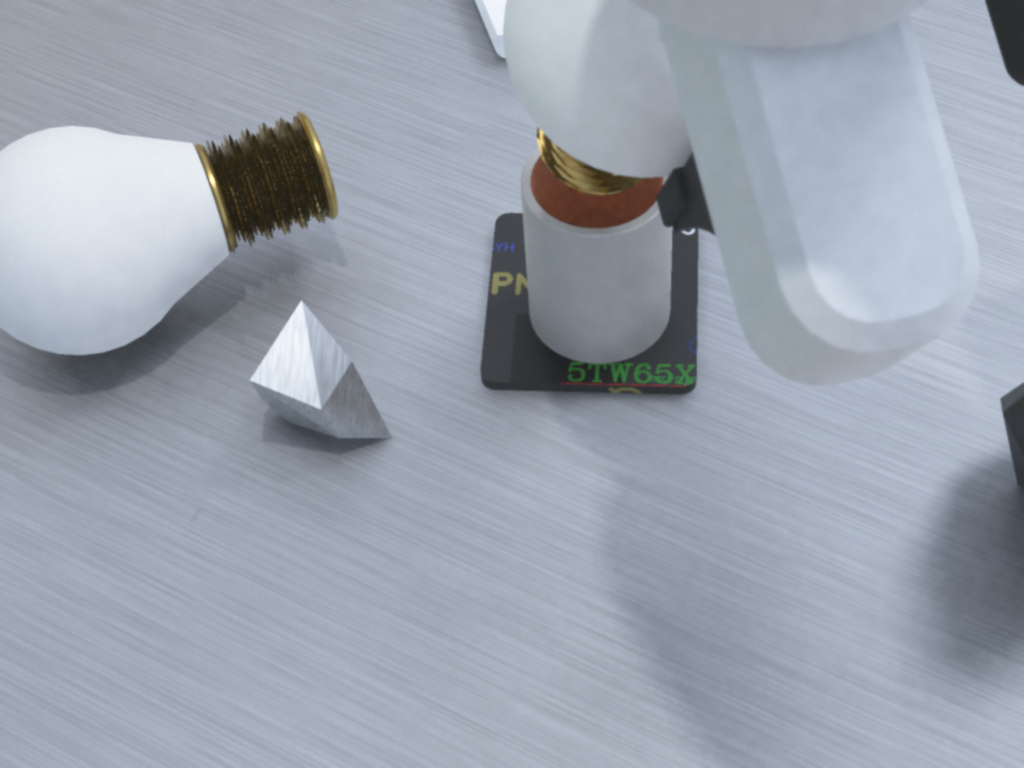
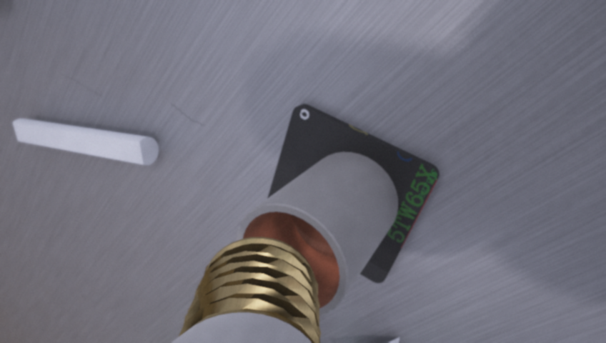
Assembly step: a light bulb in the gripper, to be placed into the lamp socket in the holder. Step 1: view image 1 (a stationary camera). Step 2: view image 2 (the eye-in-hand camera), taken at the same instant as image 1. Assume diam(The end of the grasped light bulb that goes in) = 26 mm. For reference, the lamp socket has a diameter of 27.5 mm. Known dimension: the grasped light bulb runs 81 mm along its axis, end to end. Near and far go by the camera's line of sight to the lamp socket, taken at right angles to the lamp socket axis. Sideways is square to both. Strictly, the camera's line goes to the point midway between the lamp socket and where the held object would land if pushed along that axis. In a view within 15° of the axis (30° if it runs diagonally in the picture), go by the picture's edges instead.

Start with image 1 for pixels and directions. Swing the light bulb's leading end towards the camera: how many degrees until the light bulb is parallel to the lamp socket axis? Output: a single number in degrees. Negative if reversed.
26.5
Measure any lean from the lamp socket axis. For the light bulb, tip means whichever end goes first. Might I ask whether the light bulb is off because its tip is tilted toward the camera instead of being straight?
No
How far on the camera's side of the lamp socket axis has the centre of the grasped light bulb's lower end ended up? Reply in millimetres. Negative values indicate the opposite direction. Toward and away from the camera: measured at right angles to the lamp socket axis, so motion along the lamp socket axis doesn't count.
-1
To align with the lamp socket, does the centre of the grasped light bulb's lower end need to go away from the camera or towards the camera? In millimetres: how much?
1 mm towards
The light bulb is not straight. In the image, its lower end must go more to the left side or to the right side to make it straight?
right
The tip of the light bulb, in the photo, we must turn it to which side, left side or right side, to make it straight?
right
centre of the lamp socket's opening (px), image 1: (596, 179)
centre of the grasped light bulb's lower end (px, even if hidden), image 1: (598, 137)
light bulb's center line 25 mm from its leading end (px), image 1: (618, 94)
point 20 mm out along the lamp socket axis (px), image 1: (595, 108)
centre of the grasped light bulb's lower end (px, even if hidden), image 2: (260, 285)
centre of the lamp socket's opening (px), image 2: (288, 262)
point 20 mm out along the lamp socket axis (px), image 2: (240, 312)
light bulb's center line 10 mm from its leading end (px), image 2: (255, 314)
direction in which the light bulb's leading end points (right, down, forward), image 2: [0.00, -0.33, 0.94]
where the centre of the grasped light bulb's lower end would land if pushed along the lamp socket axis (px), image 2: (285, 259)
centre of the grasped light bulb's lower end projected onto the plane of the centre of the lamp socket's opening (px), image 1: (598, 176)
